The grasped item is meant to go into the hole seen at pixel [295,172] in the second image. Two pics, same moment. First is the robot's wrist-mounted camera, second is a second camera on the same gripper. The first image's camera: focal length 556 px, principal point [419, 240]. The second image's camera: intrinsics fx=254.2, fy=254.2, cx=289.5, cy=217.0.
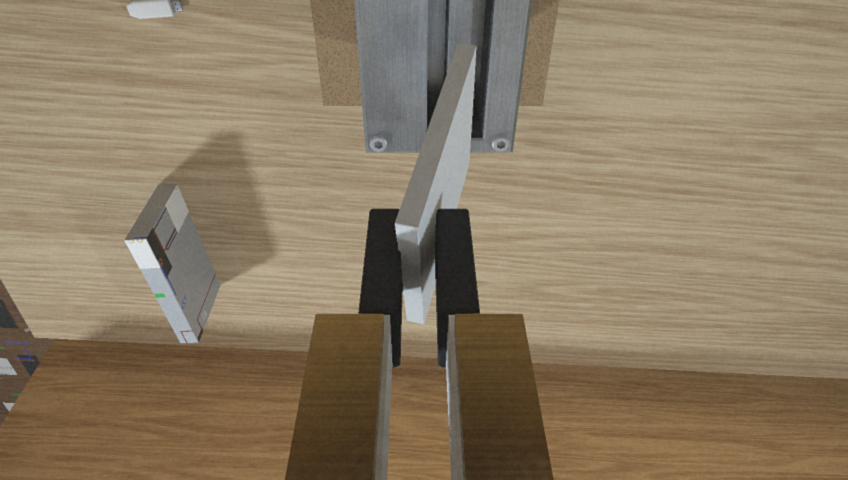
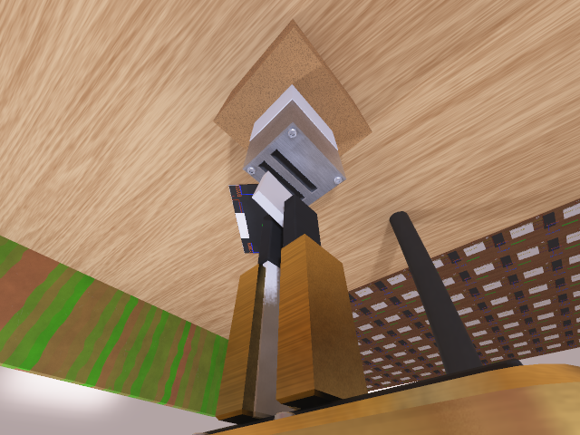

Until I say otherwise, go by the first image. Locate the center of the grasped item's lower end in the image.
[464, 109]
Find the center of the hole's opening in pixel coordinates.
[437, 75]
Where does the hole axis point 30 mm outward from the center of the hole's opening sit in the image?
[439, 117]
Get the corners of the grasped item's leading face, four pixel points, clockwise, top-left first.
[457, 42], [476, 45], [469, 163], [454, 160]
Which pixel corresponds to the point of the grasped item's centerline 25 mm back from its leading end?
[446, 168]
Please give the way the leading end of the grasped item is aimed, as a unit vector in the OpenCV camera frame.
[0.25, -0.81, 0.53]
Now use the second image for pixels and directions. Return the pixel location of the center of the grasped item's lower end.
[288, 196]
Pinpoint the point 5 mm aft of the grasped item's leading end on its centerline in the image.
[288, 197]
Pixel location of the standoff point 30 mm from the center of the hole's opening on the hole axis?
[295, 193]
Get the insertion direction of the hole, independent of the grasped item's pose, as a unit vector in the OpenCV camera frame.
[0.00, -0.66, 0.75]
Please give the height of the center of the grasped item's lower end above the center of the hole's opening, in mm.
25.4
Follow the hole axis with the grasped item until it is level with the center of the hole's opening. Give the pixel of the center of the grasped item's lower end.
[288, 178]
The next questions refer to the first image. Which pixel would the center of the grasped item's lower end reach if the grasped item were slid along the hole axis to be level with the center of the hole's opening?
[459, 75]
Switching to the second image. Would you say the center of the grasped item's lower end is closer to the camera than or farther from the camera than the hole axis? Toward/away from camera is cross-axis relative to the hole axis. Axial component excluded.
farther
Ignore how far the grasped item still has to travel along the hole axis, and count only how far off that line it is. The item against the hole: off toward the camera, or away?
away
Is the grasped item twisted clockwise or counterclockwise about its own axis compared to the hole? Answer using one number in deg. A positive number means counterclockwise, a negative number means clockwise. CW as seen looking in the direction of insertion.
0.0
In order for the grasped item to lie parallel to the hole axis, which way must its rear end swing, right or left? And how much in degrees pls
0.5° left
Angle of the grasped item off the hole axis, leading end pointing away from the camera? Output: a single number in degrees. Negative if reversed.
21.5
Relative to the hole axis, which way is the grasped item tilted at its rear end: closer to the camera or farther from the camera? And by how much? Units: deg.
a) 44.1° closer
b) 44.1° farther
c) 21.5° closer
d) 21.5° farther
c
